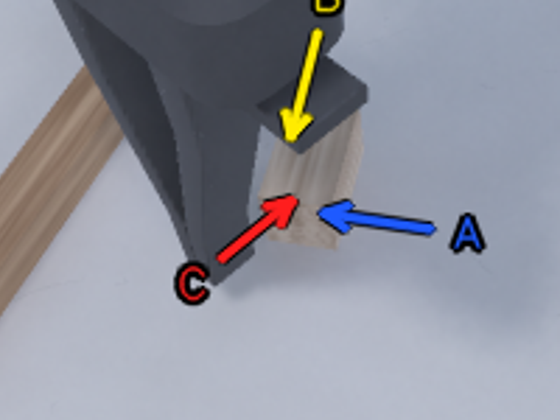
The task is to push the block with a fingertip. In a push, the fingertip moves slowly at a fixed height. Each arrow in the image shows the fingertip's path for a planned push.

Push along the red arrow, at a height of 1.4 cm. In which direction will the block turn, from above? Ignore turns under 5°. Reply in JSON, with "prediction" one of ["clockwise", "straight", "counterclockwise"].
{"prediction": "straight"}
